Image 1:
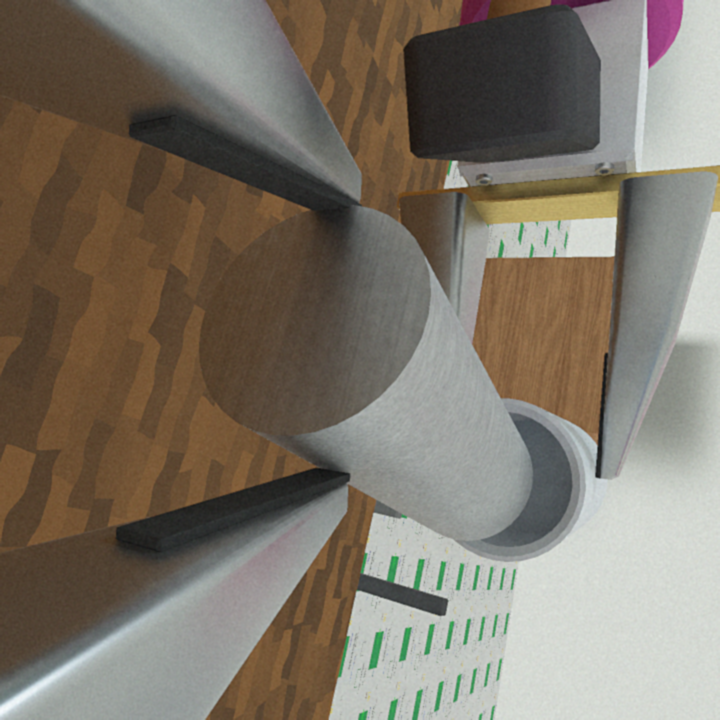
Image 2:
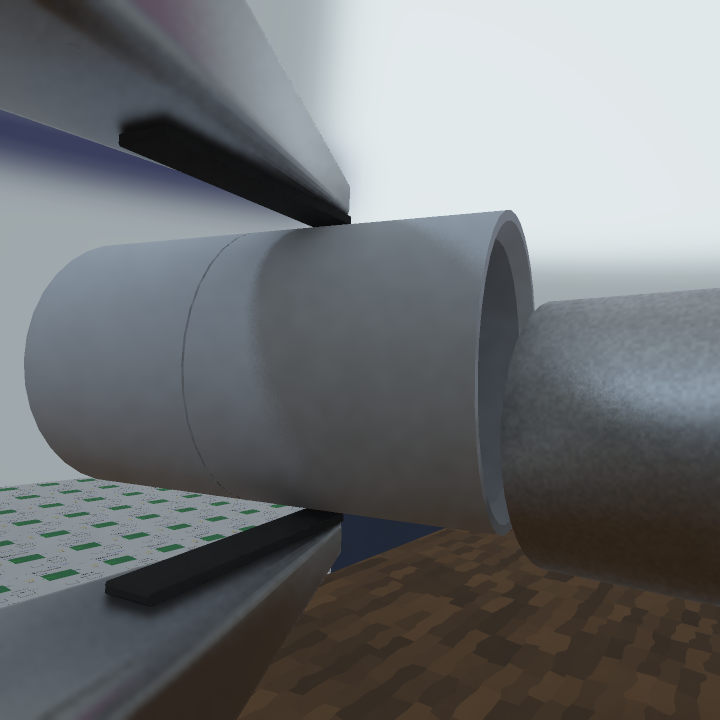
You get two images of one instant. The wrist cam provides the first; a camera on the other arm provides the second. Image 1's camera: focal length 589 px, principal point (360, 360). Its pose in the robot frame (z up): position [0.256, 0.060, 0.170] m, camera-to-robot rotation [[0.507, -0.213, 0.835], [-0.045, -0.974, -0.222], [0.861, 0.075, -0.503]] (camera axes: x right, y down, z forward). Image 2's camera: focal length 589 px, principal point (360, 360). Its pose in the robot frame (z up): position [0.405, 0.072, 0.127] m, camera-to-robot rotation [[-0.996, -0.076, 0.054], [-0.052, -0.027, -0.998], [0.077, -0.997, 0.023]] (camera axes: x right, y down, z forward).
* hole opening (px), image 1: (500, 478)
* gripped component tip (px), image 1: (465, 473)
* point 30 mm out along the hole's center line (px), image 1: (465, 480)
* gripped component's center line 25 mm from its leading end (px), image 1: (438, 445)
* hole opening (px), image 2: (512, 372)
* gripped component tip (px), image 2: (558, 432)
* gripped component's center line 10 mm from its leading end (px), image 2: (648, 438)
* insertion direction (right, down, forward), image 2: [-0.91, -0.02, 0.42]
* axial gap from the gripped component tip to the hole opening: 6 mm
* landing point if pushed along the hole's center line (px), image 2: (511, 429)
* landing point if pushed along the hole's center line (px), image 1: (472, 473)

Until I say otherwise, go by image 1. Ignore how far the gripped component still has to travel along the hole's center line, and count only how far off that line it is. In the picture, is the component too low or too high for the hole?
It's too high in the picture.

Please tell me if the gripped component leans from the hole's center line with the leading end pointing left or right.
left

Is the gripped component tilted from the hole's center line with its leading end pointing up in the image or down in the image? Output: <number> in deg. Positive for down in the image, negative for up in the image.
14.0

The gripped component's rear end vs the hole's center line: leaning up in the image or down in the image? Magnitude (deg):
14.0° up

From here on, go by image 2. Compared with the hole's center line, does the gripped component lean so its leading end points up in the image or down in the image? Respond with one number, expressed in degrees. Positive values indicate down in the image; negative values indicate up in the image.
0.9
